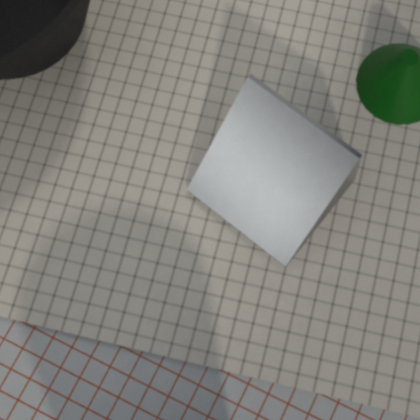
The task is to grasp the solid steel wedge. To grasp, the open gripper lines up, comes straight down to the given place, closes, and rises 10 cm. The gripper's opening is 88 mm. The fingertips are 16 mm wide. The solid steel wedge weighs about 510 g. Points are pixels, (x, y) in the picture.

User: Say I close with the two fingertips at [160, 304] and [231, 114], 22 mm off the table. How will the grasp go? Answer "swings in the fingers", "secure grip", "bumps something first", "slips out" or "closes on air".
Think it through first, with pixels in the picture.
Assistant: Way in: a finger hits the solid steel wedge at [243, 103].
Answer: bumps something first
